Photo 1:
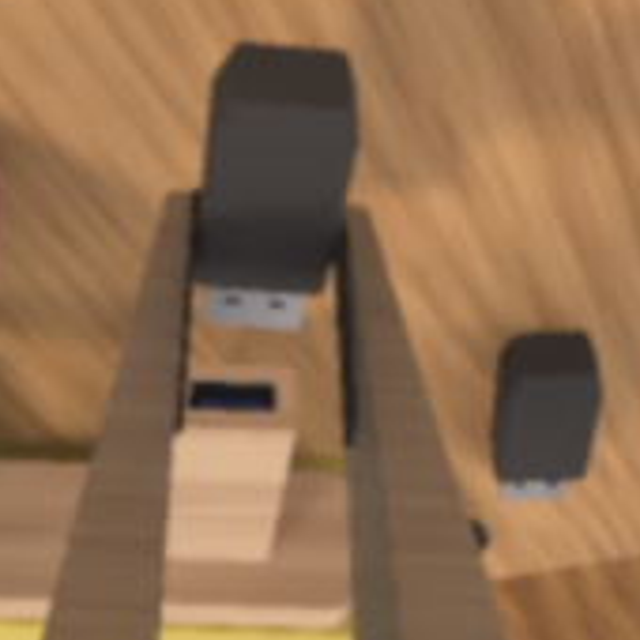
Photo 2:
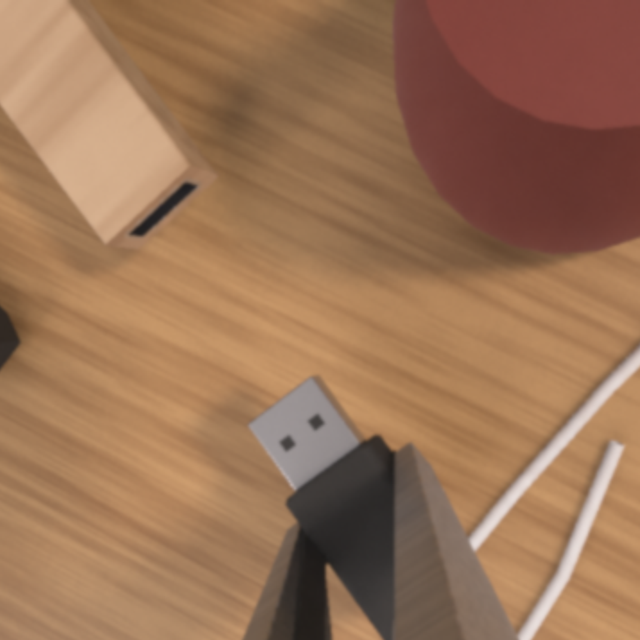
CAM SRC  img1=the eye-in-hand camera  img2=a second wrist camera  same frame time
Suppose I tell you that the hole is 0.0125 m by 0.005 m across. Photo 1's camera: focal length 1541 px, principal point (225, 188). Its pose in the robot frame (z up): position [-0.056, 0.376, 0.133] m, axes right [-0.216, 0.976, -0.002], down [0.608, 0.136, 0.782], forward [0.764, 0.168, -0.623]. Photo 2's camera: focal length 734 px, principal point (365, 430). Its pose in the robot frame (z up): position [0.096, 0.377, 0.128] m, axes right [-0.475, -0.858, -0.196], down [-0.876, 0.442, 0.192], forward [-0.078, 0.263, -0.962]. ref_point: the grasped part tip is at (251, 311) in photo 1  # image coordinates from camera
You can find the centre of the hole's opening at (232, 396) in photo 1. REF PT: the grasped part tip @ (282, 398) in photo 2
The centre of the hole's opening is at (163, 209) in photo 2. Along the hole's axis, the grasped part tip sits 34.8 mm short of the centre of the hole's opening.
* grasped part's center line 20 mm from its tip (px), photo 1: (266, 217)
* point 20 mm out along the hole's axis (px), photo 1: (243, 319)
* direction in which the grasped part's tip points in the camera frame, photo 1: [-0.07, 0.59, 0.80]
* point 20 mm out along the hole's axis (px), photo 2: (241, 314)
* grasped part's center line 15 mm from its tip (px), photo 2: (343, 482)
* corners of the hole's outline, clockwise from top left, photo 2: (126, 234), (185, 181), (199, 185), (142, 236)
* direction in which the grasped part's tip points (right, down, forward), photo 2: [-0.59, -0.81, -0.01]
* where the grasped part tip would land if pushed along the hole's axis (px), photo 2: (136, 202)
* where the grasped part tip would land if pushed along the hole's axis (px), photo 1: (230, 449)
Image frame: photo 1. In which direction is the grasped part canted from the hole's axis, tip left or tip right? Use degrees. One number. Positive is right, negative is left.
0
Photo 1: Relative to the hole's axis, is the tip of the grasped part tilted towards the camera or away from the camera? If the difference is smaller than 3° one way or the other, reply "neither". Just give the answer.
neither
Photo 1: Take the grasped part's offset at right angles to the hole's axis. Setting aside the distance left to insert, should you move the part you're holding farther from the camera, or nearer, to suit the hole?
Farther
